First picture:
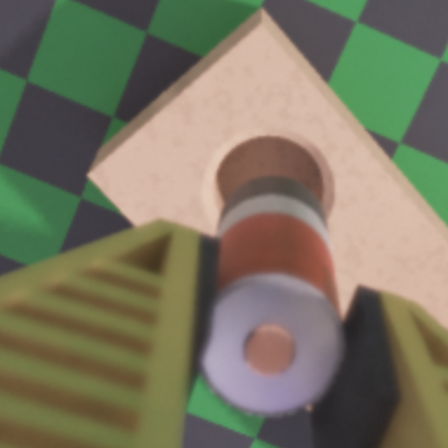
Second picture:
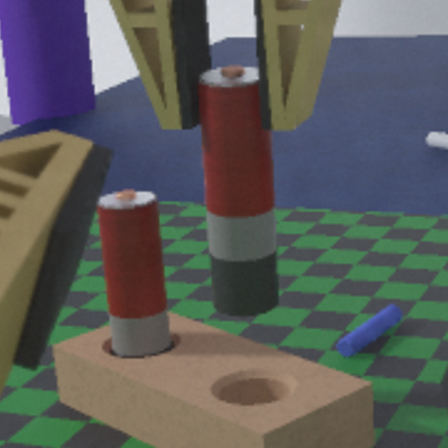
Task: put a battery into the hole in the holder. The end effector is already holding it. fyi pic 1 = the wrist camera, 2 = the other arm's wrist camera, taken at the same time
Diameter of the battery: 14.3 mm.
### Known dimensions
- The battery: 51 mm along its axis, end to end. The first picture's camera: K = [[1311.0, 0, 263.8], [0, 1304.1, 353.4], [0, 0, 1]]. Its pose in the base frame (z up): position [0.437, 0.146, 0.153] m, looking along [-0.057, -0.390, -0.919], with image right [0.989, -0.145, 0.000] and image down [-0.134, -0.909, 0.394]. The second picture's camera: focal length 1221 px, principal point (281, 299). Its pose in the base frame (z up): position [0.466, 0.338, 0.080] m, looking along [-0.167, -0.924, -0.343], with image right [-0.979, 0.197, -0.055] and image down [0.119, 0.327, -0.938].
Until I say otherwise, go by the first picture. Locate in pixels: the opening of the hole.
(268, 192)
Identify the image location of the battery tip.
(272, 228)
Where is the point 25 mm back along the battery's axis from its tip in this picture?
(271, 278)
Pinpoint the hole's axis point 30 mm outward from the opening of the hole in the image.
(269, 260)
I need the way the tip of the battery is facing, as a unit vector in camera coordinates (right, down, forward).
[0.01, -0.32, 0.95]
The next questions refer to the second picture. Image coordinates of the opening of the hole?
(253, 386)
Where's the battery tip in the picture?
(246, 303)
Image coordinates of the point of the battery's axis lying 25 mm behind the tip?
(240, 194)
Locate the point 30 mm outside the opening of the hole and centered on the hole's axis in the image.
(245, 258)
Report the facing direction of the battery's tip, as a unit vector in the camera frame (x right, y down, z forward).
[0.04, 0.91, 0.42]
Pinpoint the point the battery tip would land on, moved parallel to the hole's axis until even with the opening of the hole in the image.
(252, 388)
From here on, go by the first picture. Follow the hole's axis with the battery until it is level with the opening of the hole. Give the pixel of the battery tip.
(271, 186)
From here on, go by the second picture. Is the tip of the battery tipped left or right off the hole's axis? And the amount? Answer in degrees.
1° left
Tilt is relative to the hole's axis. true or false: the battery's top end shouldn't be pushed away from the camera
false
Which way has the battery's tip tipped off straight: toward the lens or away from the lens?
Away from the lens, by 5°.
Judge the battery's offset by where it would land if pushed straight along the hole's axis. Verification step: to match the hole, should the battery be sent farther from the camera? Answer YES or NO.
YES
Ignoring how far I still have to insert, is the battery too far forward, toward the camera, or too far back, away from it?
It's too far forward.
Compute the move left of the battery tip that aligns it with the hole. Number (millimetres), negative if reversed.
0
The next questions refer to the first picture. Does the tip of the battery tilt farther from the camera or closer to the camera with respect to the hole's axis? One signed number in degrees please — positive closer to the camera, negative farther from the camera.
-5
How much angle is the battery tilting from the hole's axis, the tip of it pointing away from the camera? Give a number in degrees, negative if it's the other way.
+5
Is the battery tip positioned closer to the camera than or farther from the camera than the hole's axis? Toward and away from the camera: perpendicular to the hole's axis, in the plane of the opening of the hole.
Closer
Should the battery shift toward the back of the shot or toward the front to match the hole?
Toward the back
